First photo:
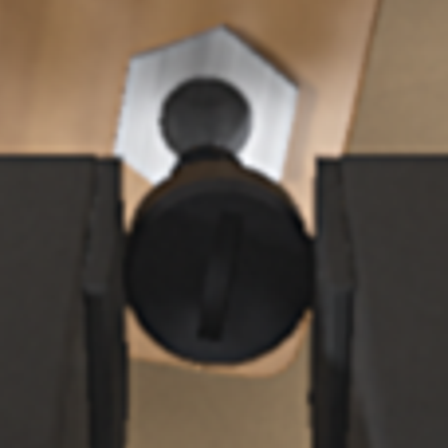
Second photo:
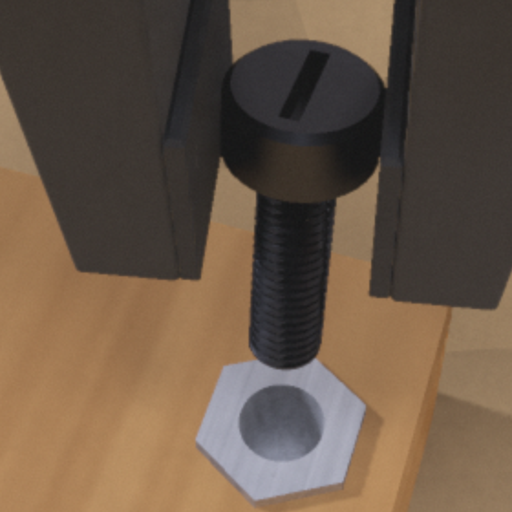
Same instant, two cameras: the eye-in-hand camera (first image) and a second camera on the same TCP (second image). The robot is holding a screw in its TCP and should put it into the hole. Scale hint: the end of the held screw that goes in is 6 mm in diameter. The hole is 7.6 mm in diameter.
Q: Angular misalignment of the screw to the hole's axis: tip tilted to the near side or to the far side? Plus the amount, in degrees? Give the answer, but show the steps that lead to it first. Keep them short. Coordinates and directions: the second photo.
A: Tip at (284, 343)
20 mm back along its center line: (299, 159)
If it were straight, that would be at (288, 192)
The difference has a component of 35.2 px to the far side
At about 11.12 px/mm, that's 35.2 / 11.12 = 3.2 mm
Its tail end leans asin(3.2 / 20) = 9° that way, so its tip points to the near side
So: near side, 9 degrees
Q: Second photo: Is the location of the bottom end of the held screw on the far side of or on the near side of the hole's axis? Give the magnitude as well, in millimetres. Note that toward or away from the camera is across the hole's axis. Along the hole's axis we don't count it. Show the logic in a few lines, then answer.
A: The second photo: tip at (284, 343), hole at (281, 422)
The first photo: tip at (208, 182), hole at (205, 121)
Let g be the gap along the axis, d the offset away from the second photo's camera, and s the offset to the right in the second photo
s ≈ 0.1 mm
In the second photo it looks 6.2 mm out along the axis: 0.48 g + 0.88 d = 6.2
In the first photo it looks 4.3 mm out along the axis: 0.33 g - 0.94 d - 0.07 s = 4.3
Solving: g = 13.0 mm, d = 0.0 mm
So: 0.0 mm
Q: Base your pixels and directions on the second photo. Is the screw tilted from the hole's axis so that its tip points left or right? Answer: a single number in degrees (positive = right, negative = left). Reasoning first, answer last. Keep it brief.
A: Tip at (284, 343)
20 mm back along its center line: (299, 159)
If it were straight, that would be at (288, 192)
The difference has a component of 9.9 px right
At about 14.15 px/mm, that's 9.9 / 14.15 = 0.7 mm
Its tail end leans asin(0.7 / 20) = 2° that way, so its tip points left
So: -2
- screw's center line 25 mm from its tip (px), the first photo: (219, 268)
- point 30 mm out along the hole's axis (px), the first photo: (208, 276)
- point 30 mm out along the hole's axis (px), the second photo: (286, 218)
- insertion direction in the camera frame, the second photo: [-0.02, 0.65, 0.76]
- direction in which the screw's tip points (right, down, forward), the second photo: [-0.06, 0.76, 0.65]
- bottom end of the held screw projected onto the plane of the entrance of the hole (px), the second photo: (282, 422)
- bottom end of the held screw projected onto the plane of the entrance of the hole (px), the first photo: (207, 122)
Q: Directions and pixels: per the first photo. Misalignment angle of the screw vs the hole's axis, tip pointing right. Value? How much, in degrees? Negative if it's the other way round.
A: -1
